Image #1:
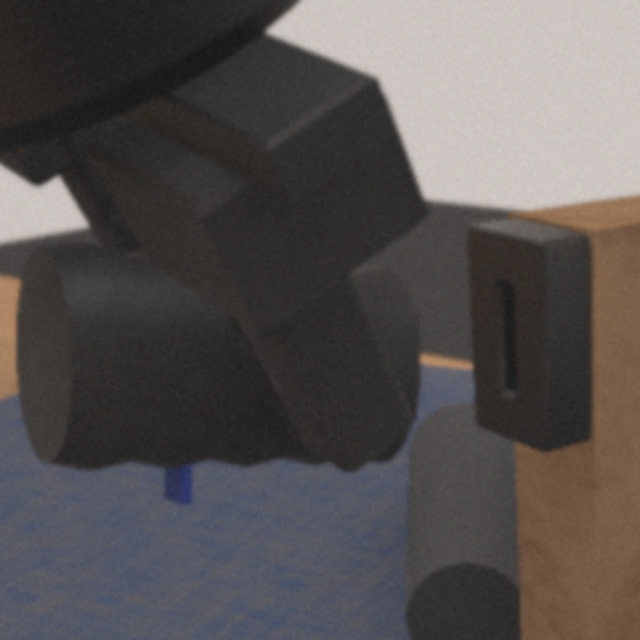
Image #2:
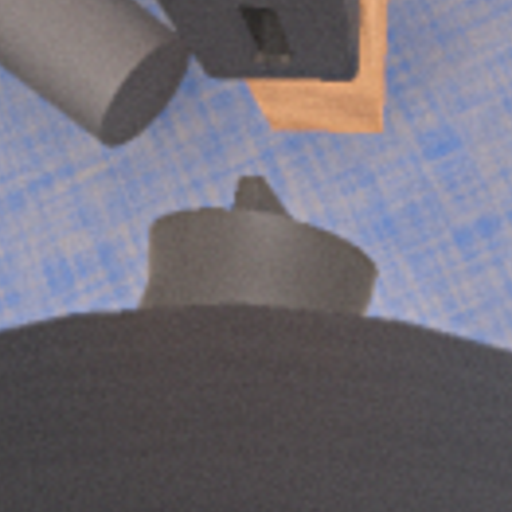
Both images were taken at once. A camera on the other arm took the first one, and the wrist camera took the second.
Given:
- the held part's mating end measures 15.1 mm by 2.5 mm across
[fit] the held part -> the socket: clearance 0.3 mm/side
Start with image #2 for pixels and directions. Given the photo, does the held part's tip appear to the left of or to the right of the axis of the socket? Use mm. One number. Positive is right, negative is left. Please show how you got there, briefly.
Leading end at (271, 204), socket at (263, 37)
Gap along the axis ≈ 17.2 mm
Pushed straight in, it lands at (282, 38)
Its miss has a component of 19.3 px right
Scale that way ≈ 9.75 px/mm
Offset = 19.3 / 9.75 = 2.0 mm
So: 2.0

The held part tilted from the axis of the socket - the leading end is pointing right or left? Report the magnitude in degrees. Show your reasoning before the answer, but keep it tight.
Leading end at (271, 204)
10 mm back along its center line: (256, 302)
If it were straight, that would be at (265, 307)
The difference has a component of 9.0 px left
At about 10.48 px/mm, that's 9.0 / 10.48 = 0.9 mm
Its rear end leans asin(0.9 / 10) = 5° that way, so its leading end points right
So: Right, 5°

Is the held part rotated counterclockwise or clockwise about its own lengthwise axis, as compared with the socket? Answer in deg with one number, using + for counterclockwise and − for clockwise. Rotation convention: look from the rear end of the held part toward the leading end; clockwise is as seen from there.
9

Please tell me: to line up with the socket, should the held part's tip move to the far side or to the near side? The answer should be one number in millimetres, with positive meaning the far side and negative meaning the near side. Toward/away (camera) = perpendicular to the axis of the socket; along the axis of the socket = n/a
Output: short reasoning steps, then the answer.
Image #2: leading end at (271, 204), socket at (263, 37)
Image #1: leading end at (414, 366), socket at (506, 340)
Let g be the gap along the axis, d the offset away from image #2's camera, and s the offset to the right in image #2
s ≈ 2.0 mm
In image #2 it looks 16.3 mm out along the axis: 0.95 g + 0.33 d = 16.3
In image #1 it looks 0.9 mm across the axis (down is positive): 0.89 d + 0.46 s = 0.9
Solving: g = 17.2 mm, d = 0.0 mm
So: 0.0

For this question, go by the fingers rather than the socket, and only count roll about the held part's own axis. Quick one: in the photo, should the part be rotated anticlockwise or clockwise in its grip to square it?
It should be rotated clockwise in its grip.

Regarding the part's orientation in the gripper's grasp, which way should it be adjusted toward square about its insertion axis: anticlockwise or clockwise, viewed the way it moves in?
Clockwise

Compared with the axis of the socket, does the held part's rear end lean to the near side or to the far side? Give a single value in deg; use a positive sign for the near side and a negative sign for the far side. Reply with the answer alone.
11

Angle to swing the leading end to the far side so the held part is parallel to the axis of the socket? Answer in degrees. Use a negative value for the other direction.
-11
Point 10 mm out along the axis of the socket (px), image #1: (449, 352)
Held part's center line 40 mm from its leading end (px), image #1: (117, 358)
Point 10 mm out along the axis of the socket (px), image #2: (256, 132)
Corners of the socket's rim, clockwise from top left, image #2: (234, 10), (267, 10), (287, 61), (259, 61)
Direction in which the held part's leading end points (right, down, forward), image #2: [0.15, -0.90, 0.41]
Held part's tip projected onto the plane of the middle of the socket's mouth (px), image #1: (514, 344)
